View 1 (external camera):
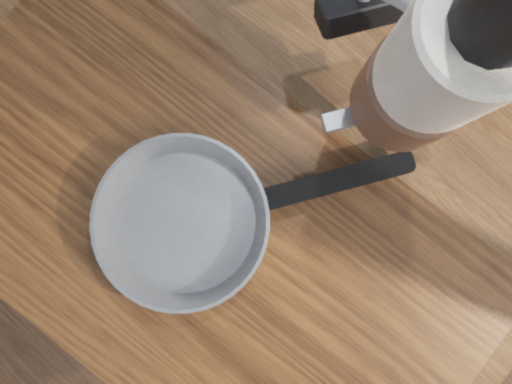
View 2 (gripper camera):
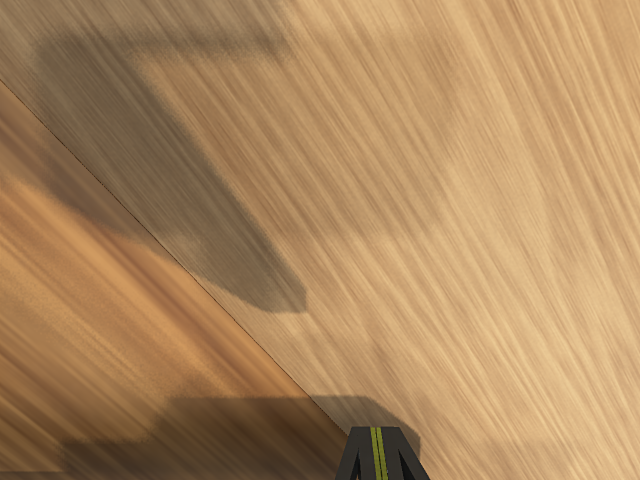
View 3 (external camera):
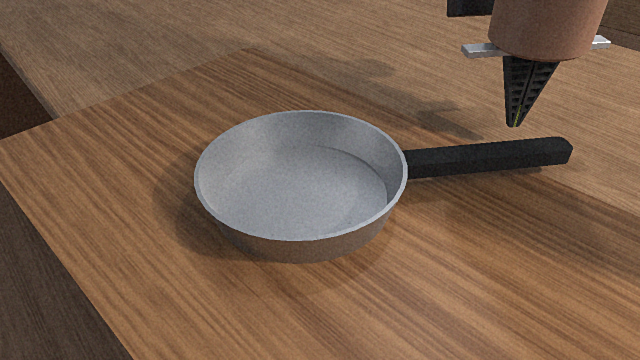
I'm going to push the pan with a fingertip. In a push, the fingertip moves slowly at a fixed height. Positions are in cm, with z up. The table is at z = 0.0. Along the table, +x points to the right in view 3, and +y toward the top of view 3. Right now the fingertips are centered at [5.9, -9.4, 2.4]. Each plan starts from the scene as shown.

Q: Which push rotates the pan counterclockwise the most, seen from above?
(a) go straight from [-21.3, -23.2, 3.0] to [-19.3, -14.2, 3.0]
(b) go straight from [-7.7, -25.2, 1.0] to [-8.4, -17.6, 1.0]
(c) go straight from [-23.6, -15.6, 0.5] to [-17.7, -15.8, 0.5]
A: (b)

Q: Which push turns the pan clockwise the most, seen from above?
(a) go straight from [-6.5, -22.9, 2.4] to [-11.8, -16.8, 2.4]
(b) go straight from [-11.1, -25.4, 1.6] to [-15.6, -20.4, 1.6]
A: (b)

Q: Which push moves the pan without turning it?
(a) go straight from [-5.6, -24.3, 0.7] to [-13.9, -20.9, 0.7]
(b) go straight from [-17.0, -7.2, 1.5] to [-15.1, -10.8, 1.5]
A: (b)

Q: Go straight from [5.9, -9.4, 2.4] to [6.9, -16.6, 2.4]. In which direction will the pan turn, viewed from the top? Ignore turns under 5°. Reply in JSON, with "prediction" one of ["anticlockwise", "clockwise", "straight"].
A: {"prediction": "clockwise"}

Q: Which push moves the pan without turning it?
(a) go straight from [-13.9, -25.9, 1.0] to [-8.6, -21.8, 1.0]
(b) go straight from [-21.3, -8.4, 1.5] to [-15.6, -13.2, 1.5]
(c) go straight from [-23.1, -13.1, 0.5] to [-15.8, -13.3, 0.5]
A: (b)

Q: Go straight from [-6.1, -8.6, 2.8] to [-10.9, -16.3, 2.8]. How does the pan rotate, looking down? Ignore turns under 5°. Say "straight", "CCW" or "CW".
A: CW

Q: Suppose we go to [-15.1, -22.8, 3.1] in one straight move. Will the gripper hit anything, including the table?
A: Yes
